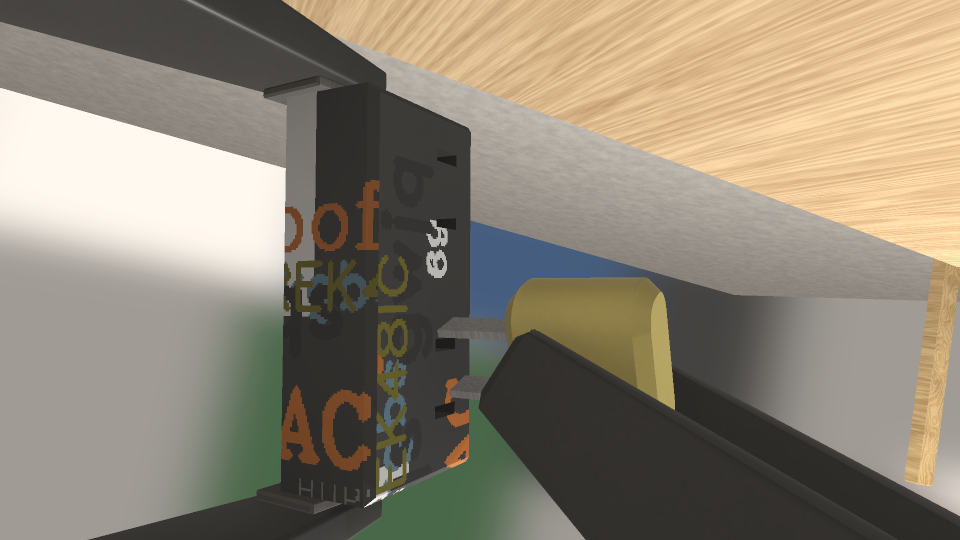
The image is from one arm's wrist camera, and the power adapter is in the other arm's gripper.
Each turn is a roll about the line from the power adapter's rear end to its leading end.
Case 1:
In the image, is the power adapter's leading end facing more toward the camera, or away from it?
away
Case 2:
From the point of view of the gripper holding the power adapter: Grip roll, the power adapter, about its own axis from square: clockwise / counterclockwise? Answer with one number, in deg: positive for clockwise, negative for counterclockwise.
-21
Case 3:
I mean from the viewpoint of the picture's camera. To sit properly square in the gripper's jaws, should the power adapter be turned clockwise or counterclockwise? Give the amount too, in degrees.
clockwise, 21°
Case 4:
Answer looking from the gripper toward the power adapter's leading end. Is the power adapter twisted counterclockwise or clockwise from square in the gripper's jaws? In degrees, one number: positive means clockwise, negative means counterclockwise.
-21
